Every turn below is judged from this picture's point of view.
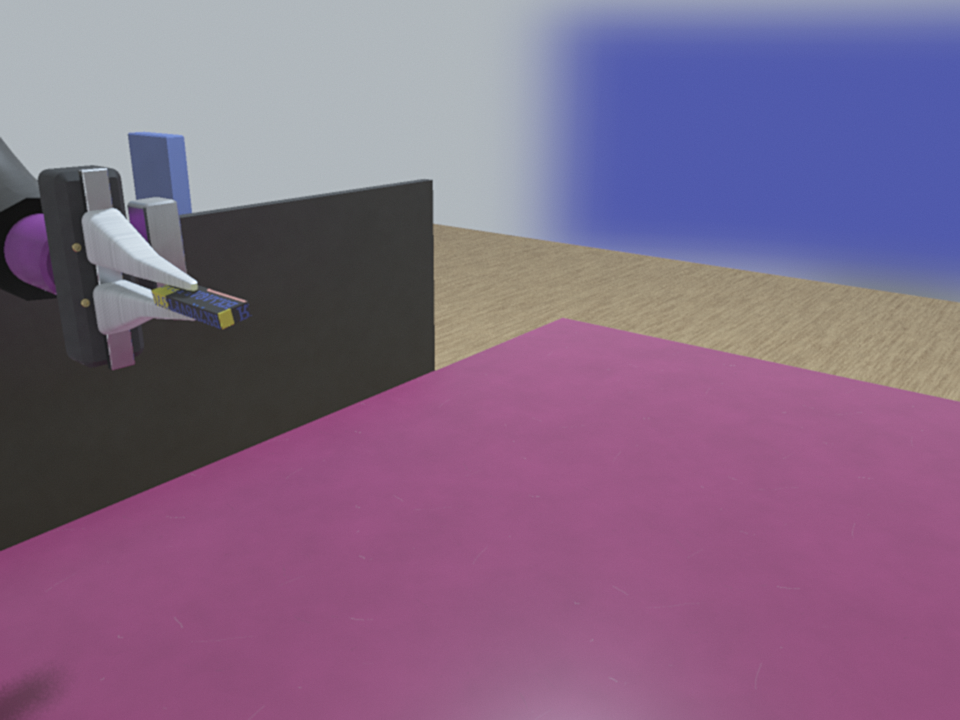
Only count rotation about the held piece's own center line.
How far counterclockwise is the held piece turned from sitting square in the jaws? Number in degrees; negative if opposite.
10.1
